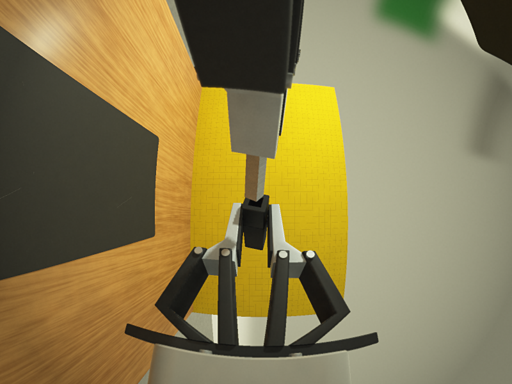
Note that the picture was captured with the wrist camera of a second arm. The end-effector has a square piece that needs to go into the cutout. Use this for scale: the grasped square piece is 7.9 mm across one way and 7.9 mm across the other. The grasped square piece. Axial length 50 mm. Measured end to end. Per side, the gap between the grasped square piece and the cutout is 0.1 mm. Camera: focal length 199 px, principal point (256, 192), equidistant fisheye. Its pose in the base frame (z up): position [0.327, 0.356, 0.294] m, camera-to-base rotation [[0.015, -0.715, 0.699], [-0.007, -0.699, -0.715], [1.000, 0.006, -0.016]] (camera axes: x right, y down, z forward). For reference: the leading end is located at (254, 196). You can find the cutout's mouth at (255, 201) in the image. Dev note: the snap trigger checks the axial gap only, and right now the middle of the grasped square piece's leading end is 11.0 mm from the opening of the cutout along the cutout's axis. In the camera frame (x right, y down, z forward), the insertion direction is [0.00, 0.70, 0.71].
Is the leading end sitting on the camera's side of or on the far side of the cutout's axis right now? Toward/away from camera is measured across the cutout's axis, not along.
Camera's side

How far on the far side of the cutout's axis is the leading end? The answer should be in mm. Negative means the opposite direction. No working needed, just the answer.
-5.9

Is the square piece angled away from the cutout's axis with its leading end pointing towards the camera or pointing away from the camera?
Towards

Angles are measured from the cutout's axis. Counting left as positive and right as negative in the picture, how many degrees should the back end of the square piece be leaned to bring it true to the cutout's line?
3.4°

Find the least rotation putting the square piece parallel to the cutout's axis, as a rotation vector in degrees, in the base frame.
[-3, 0, 15]

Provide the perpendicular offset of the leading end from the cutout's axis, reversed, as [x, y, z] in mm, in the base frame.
[6.0, 0.0, 0.8]

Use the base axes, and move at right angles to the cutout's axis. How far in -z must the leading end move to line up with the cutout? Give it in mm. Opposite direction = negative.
-0.8

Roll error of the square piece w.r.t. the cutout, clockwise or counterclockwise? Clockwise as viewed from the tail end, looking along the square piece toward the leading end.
Clockwise

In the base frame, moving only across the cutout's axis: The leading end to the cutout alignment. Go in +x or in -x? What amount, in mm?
6.0 mm +x

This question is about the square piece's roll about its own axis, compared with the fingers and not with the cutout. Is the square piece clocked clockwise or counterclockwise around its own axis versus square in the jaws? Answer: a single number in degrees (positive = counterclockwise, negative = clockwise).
-18.6

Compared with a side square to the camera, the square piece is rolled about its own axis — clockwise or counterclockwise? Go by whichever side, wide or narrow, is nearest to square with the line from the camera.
Clockwise
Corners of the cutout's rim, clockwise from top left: (251, 195), (263, 197), (260, 207), (247, 204)
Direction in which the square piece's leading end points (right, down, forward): [-0.06, 0.86, 0.51]
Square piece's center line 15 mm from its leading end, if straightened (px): (253, 176)
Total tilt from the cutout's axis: 15.4 degrees
